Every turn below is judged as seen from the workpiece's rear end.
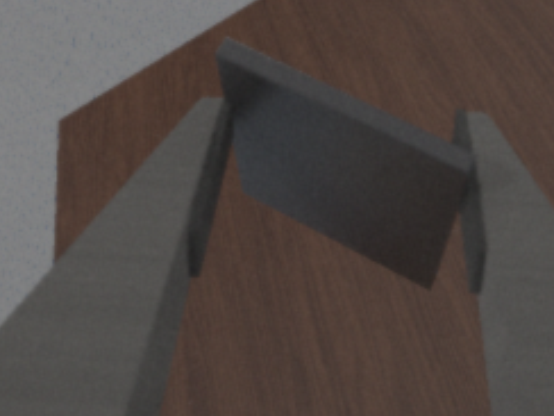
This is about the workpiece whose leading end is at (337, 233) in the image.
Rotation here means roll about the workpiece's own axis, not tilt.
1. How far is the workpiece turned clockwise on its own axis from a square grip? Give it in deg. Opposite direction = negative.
24

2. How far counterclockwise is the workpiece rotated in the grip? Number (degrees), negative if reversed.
-24
